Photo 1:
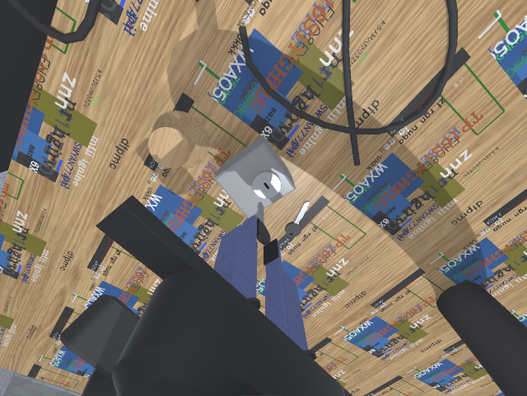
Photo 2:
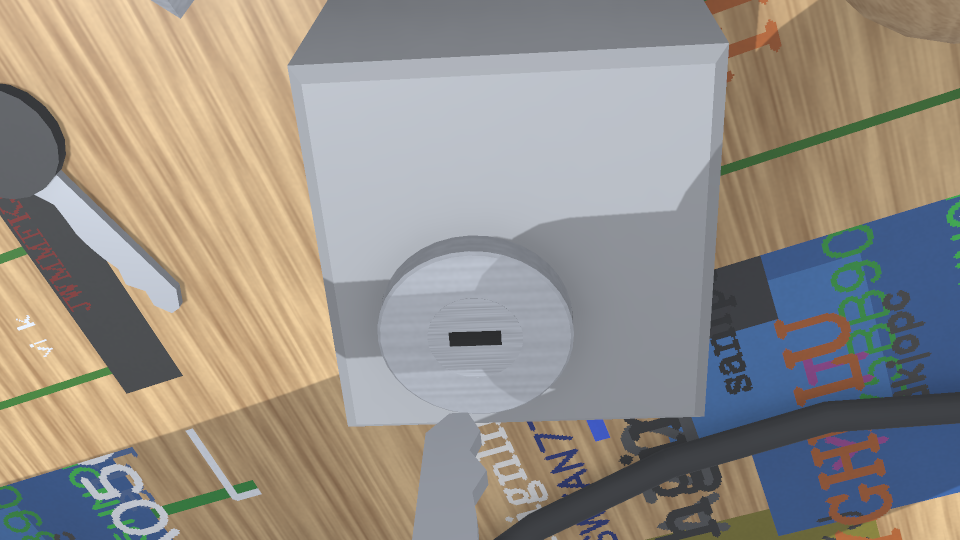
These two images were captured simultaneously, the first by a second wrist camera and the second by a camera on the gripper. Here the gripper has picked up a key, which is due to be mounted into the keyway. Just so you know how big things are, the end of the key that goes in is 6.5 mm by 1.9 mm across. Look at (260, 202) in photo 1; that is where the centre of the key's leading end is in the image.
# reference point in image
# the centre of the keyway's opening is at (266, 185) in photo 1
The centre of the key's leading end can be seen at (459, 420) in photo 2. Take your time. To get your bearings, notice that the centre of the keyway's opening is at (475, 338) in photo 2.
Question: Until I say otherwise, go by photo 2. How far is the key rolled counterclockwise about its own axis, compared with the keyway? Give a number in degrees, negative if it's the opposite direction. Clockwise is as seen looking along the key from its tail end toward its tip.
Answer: 1.8
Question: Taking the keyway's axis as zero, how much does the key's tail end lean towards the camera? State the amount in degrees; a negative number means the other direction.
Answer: 0.0
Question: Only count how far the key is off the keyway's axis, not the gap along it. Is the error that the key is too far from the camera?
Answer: No
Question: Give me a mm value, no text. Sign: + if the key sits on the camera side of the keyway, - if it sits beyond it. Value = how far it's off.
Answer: 7
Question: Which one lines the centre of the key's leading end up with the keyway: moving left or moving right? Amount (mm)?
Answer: 1 mm right
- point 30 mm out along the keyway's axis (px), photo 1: (267, 201)
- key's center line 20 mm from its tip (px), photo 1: (260, 215)
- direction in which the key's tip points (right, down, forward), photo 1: [0.00, -0.43, 0.90]
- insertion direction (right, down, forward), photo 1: [0.00, -0.43, 0.90]
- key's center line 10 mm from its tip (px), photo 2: (454, 486)
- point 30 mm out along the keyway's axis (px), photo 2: (464, 502)
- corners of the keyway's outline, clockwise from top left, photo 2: (448, 332), (501, 330), (501, 344), (449, 346)
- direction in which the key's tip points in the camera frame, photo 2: [0.03, -0.51, 0.86]
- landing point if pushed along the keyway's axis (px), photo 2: (469, 293)
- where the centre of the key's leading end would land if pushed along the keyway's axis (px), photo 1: (260, 190)
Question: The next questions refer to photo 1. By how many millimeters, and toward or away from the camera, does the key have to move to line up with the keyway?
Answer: 4 mm toward the camera.
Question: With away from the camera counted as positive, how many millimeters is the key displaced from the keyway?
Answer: 4 mm
